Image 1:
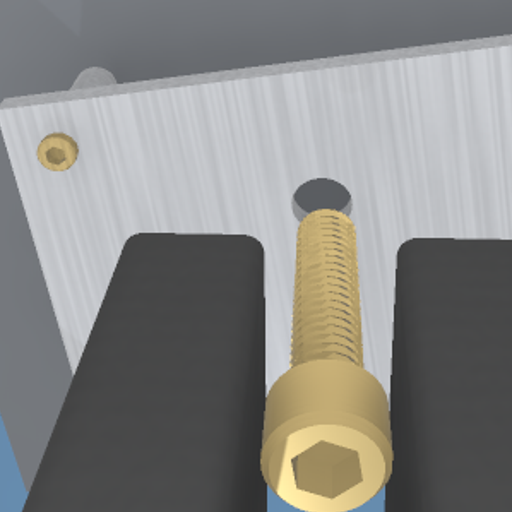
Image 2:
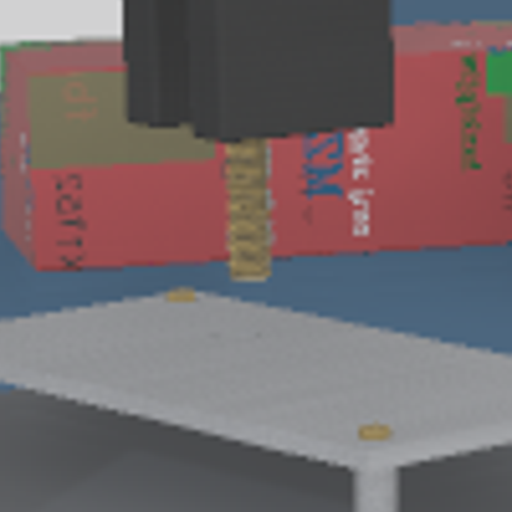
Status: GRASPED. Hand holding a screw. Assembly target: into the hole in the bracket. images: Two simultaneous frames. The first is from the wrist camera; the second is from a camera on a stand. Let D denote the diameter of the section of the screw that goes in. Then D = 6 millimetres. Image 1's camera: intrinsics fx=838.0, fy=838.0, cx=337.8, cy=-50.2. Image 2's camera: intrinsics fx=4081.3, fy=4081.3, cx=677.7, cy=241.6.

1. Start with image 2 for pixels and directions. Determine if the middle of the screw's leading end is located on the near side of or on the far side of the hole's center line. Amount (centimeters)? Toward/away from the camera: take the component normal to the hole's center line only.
Far side, 0.1 cm
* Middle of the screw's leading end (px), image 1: (326, 232)
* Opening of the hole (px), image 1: (321, 204)
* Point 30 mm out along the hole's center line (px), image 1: (316, 442)
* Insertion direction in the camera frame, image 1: [0.00, -0.31, 0.95]
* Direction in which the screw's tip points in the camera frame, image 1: [-0.02, -0.30, 0.95]
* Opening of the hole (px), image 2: (235, 334)
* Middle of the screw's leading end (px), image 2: (250, 276)
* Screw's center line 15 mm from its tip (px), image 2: (247, 167)
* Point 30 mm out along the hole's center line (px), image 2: (228, 117)
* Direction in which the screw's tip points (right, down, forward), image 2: [0.00, 0.98, 0.18]
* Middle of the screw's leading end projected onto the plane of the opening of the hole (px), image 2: (251, 333)
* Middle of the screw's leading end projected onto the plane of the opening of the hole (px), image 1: (327, 187)

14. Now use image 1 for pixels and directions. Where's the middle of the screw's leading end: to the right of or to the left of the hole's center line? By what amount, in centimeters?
Right, 0.1 cm

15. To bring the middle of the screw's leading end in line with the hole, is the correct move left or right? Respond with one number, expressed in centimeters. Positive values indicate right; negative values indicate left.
-0.1

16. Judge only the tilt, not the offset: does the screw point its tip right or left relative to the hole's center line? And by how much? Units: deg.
Left, 1°
